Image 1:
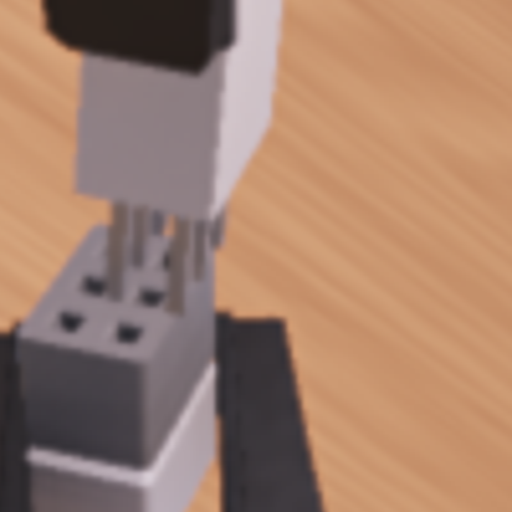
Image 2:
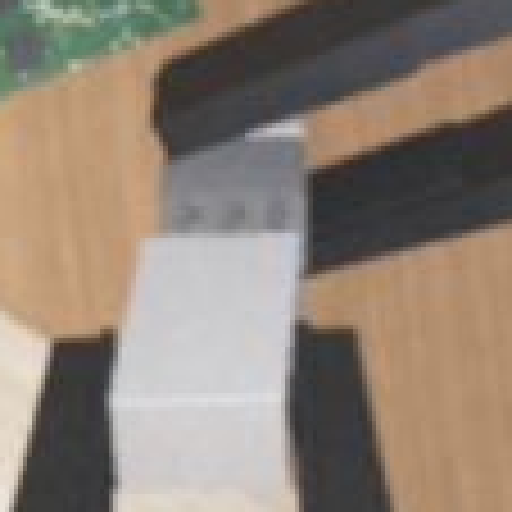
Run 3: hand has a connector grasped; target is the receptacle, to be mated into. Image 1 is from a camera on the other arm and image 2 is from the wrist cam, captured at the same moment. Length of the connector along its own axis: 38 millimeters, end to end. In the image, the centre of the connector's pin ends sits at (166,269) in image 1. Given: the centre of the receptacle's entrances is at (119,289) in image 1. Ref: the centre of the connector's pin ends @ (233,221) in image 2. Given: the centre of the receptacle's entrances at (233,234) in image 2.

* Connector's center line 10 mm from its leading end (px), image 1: (174,165)
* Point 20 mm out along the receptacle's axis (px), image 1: (114,84)
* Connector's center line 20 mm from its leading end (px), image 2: (217,331)
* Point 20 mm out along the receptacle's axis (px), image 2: (230,351)
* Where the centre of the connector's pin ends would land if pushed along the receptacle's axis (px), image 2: (234,205)
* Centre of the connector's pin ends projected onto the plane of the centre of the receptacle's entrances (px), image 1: (166,299)
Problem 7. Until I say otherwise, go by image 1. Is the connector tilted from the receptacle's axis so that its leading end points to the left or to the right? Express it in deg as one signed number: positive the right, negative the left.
-4.6
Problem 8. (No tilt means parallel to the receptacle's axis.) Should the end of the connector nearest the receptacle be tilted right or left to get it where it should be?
right
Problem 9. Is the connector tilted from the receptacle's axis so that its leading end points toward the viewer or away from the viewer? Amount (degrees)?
2.1 degrees toward
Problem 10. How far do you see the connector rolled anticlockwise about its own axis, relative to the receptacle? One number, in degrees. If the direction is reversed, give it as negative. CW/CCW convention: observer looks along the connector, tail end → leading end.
2.7
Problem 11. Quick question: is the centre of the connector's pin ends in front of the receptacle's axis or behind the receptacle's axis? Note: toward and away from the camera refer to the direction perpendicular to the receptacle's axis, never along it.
In front
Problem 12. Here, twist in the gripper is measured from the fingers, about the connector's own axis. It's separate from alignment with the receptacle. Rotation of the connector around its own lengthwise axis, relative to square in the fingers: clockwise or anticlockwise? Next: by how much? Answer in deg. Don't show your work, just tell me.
2.6 degrees anticlockwise
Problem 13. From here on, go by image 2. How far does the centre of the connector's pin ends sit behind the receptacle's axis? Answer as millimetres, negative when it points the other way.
-4
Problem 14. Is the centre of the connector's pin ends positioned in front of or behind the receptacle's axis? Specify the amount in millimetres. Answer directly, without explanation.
4 mm in front
